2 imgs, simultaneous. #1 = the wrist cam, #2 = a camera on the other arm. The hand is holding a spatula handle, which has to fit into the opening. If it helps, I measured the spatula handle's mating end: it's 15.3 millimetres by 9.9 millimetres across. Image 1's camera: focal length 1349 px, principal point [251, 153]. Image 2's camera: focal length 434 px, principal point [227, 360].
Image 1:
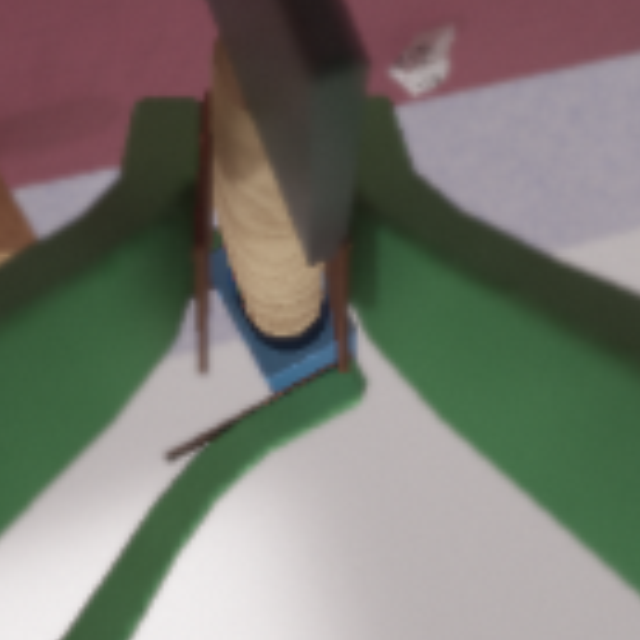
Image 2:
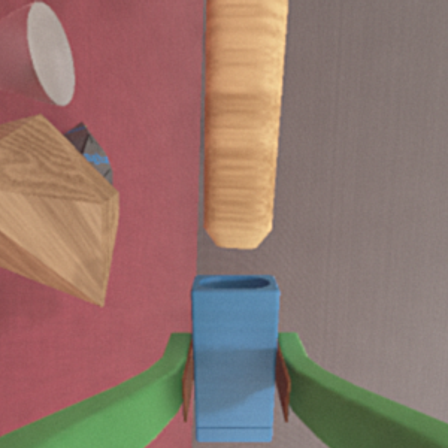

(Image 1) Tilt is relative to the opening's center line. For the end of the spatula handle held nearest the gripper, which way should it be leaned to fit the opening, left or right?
left

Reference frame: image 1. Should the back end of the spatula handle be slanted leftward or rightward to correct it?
It should be slanted leftward.

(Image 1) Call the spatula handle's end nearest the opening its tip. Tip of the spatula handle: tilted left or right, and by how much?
Left by 2.0°

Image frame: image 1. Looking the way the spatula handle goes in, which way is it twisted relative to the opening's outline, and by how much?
Clockwise, 8.4°

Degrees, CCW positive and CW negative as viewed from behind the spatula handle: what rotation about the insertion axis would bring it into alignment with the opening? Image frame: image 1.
8.4°

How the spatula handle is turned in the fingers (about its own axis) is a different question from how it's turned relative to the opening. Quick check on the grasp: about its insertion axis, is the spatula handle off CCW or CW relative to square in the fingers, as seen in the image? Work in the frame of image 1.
CCW
